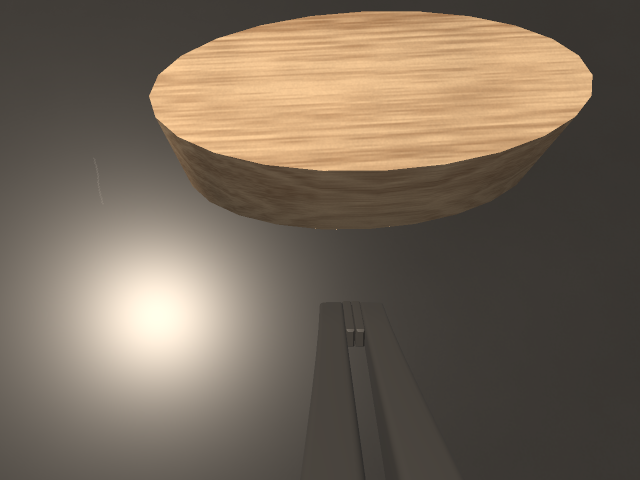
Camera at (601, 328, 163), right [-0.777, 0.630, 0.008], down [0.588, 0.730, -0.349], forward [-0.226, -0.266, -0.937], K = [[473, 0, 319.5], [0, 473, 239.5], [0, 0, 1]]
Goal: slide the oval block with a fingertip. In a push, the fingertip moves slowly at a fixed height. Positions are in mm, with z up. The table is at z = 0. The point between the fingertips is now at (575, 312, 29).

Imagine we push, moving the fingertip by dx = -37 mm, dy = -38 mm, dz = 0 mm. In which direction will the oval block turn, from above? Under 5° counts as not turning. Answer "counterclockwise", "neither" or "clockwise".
neither

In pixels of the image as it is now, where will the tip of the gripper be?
(362, 147)

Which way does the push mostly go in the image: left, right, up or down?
up

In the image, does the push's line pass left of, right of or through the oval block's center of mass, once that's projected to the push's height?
Through it
